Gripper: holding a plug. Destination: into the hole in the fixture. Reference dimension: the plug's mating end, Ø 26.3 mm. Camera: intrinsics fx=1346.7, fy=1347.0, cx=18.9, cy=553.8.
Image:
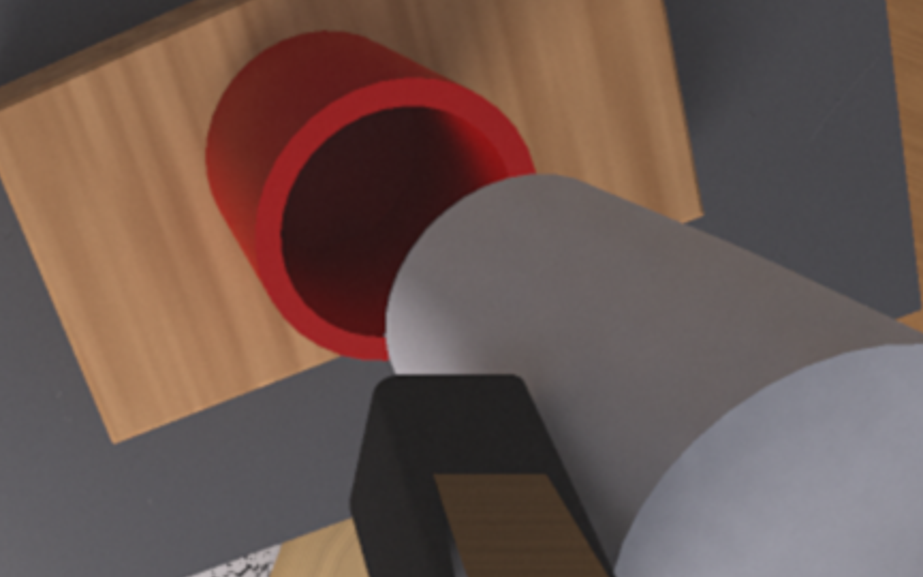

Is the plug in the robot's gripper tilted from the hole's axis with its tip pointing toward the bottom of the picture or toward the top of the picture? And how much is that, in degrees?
4 degrees up
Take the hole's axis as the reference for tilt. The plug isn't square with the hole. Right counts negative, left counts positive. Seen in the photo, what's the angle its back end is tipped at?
-8°
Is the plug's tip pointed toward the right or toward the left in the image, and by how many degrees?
Toward the left, 8°
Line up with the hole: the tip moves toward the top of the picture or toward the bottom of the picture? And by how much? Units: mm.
2.8 mm down
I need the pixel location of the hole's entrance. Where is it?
[396, 226]
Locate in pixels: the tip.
[511, 304]
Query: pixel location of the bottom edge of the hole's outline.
[382, 337]
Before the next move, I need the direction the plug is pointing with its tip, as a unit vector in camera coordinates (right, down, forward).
[-0.14, -0.52, 0.84]
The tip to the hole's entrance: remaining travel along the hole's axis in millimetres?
40.4 mm
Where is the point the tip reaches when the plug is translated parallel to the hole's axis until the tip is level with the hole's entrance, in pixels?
[398, 202]
